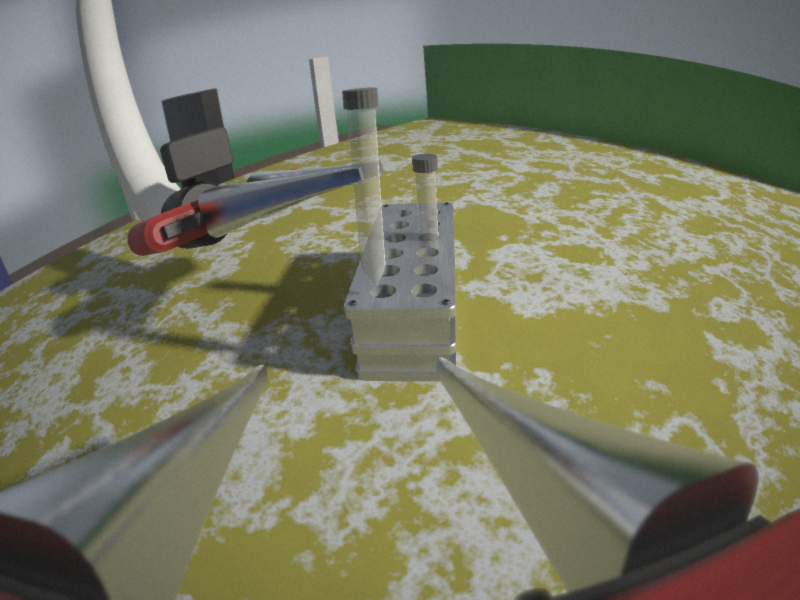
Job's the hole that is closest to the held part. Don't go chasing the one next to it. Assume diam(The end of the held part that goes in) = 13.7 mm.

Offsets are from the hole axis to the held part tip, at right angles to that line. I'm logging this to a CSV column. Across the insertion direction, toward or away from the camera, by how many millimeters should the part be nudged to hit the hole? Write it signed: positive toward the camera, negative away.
-3
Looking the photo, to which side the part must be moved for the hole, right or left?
Right
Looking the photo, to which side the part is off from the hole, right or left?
Left
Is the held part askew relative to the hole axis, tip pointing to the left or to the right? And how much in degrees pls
Left, 2°
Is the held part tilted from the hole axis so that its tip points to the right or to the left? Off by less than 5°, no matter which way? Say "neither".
neither
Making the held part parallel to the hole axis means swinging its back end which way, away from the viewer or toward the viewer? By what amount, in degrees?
Toward, 1°
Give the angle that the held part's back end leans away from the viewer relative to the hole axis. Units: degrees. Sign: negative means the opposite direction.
+1
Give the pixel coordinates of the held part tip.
(374, 284)
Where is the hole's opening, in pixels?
(383, 291)
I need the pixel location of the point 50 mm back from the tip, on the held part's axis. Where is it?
(368, 202)
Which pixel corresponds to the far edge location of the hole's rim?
(382, 284)
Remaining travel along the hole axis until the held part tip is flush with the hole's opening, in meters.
0.007 m
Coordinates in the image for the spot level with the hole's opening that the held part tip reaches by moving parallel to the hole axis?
(376, 294)
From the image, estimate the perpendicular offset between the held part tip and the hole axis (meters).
0.005 m
